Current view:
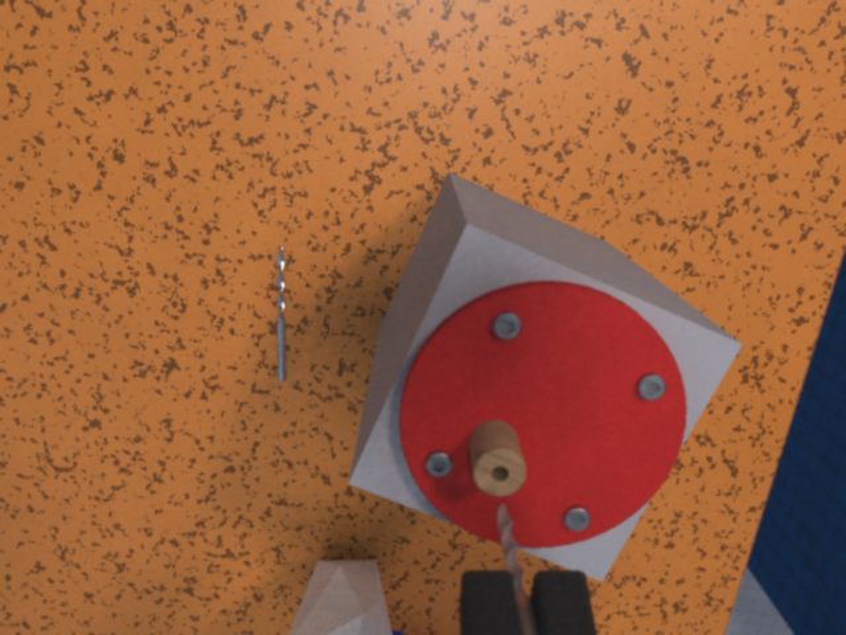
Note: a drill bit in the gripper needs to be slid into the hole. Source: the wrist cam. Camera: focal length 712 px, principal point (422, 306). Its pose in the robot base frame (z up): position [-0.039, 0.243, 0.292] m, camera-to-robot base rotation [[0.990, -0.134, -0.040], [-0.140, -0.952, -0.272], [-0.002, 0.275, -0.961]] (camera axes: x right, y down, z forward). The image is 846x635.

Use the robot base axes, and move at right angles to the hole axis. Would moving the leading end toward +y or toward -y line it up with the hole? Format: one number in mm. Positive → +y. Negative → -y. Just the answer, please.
-1.7
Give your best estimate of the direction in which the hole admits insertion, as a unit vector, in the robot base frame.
[0.00, 0.00, -1.00]
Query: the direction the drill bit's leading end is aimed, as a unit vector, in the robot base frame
[0.00, -0.05, -1.00]
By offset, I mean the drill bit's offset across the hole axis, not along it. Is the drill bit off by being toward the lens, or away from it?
Toward the lens, 1.8 mm.
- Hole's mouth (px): (500, 473)
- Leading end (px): (503, 511)
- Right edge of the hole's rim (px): (508, 472)
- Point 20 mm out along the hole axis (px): (510, 525)
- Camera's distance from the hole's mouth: 16.4 cm
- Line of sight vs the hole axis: 30°
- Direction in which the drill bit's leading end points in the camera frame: [0.01, -0.23, 0.97]
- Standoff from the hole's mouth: 17.5 mm
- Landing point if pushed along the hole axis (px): (494, 467)
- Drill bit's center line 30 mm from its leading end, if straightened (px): (523, 615)
